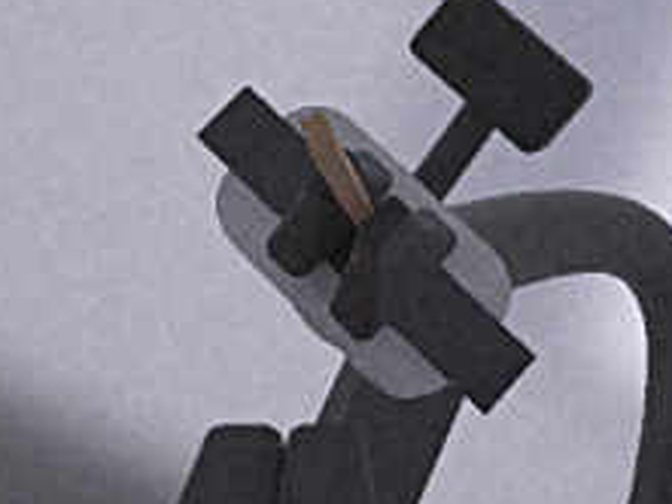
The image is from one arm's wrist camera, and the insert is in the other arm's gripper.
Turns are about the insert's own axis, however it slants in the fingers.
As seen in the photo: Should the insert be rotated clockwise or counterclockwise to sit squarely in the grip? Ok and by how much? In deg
counterclockwise, 25°
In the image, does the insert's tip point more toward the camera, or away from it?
toward
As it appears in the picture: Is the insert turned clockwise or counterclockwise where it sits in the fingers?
clockwise
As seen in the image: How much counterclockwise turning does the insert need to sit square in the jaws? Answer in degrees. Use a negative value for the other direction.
25
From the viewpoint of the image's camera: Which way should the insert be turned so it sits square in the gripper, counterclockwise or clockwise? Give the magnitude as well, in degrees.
counterclockwise, 25°
